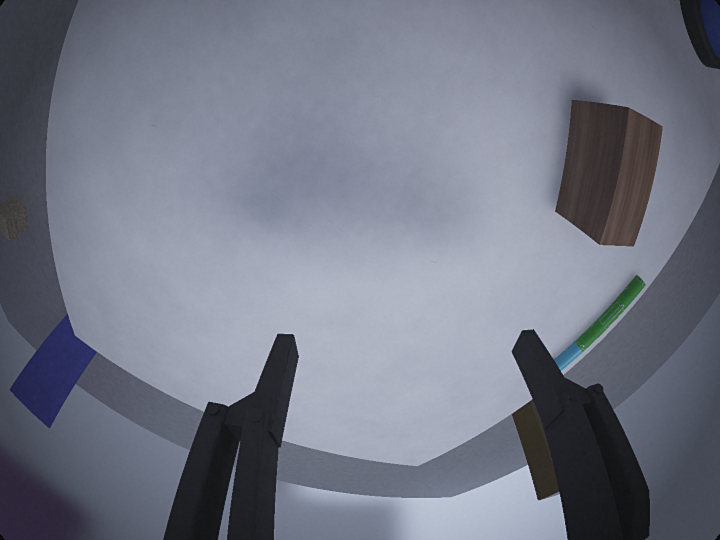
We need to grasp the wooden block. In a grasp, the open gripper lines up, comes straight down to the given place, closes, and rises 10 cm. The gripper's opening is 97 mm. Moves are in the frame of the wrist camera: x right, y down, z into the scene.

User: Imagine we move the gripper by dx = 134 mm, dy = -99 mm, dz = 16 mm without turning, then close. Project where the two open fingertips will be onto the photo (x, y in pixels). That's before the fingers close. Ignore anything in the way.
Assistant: [547, 153] and [636, 180]

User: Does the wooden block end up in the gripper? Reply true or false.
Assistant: true

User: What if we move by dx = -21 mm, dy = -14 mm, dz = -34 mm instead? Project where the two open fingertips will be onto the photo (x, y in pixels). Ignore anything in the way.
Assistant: [208, 325] and [519, 327]

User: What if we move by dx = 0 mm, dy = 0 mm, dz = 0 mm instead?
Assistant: [296, 345] and [516, 341]
